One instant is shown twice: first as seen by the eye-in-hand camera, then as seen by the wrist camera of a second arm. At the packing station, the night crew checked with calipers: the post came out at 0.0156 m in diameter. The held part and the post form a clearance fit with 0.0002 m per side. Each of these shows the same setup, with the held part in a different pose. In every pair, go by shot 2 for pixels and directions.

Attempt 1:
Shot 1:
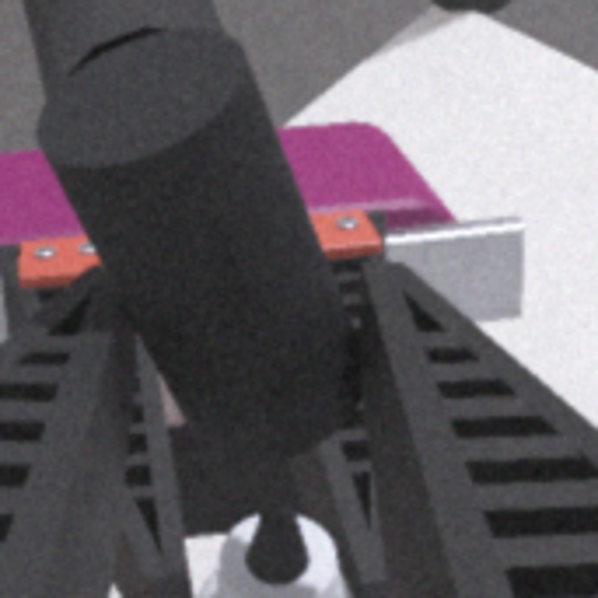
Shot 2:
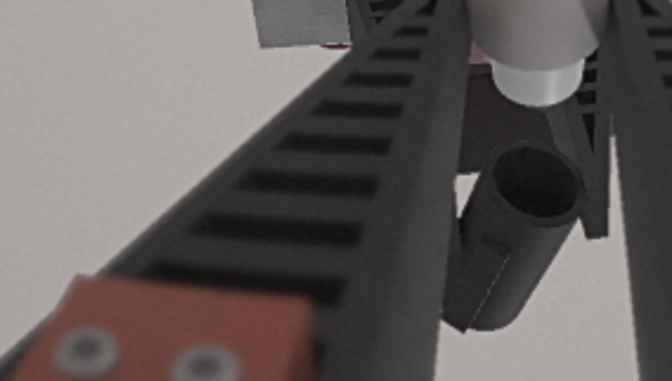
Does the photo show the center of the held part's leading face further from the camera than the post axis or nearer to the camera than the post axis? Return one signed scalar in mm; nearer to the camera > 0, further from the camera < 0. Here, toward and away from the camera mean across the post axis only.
1.7
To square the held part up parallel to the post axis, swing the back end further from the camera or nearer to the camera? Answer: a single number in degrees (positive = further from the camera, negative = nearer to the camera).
4
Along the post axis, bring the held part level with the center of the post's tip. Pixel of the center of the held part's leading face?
(536, 109)

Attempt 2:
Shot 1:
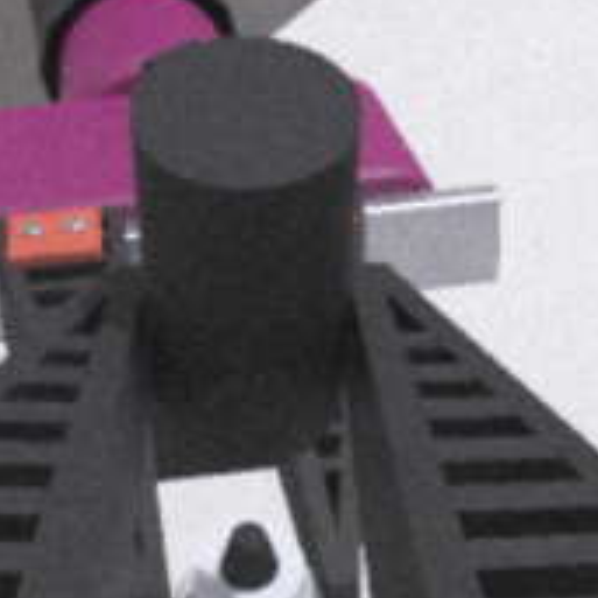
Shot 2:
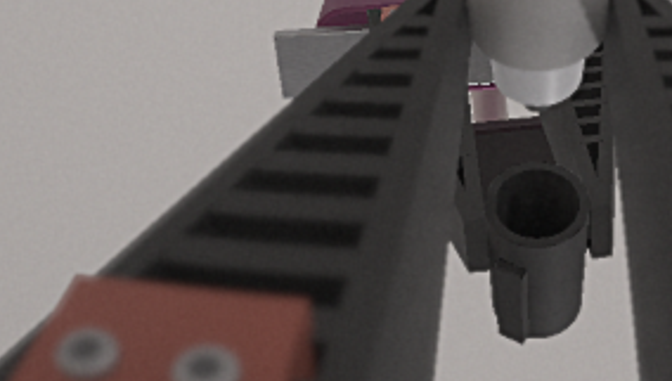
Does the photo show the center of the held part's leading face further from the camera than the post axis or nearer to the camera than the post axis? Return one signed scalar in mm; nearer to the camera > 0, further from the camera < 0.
0.0
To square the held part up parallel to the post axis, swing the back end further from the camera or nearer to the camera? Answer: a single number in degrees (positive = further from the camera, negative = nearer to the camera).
0
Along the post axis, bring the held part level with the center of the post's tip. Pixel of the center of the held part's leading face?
(537, 101)

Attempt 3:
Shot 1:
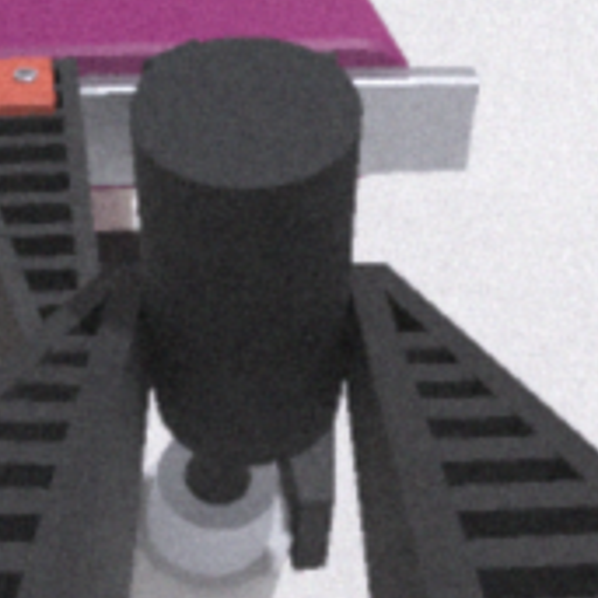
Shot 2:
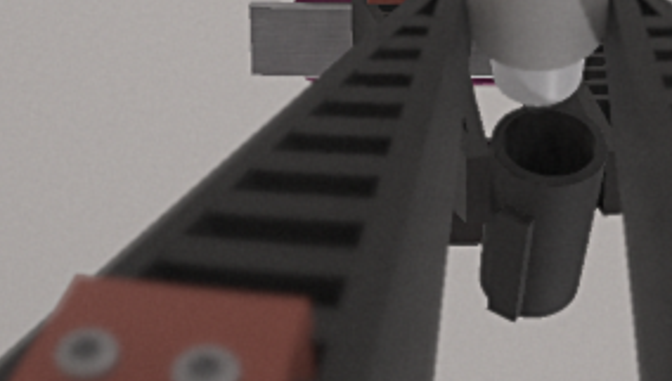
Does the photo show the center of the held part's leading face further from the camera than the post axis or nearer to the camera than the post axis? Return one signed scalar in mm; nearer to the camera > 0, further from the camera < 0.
1.8
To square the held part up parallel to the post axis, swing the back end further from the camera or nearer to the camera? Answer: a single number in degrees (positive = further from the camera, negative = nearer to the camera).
7
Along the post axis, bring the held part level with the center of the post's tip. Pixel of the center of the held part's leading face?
(550, 110)

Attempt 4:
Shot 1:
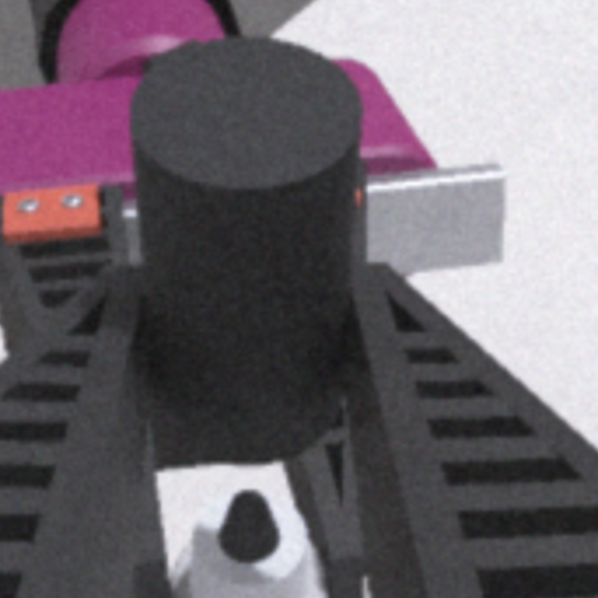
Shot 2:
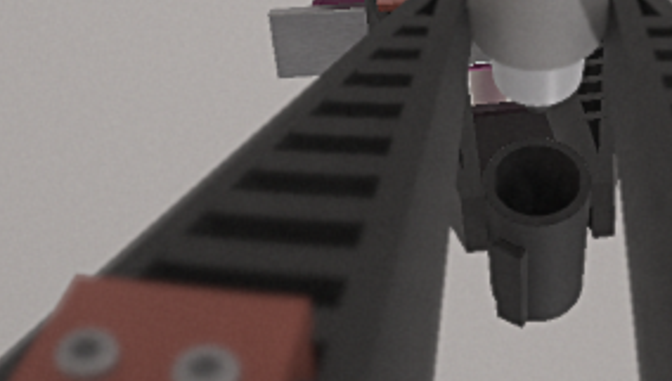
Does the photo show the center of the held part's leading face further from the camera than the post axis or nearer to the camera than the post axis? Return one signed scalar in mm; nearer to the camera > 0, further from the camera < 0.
-0.2
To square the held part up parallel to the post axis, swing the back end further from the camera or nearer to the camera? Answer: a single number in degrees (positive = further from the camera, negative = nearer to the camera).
-1
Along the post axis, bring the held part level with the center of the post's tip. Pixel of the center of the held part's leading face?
(537, 101)

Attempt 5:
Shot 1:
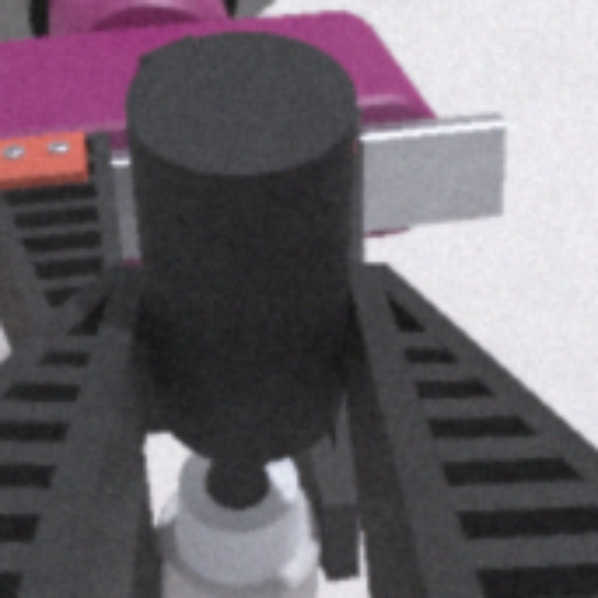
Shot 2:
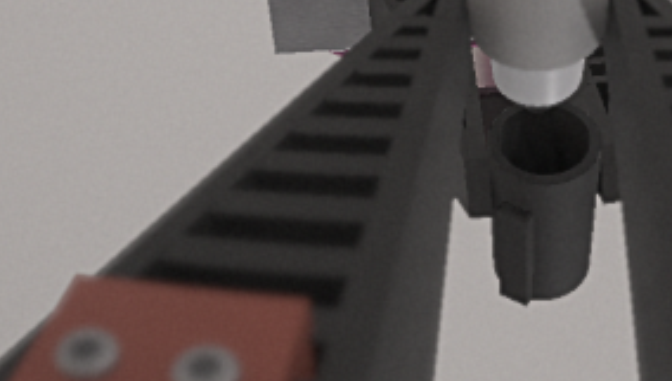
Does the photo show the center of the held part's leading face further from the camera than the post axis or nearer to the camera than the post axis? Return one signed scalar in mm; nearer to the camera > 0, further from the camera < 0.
-1.2
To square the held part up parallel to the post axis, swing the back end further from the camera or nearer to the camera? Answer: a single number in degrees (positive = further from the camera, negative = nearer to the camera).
2
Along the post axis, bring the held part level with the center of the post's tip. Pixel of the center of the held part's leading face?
(545, 96)
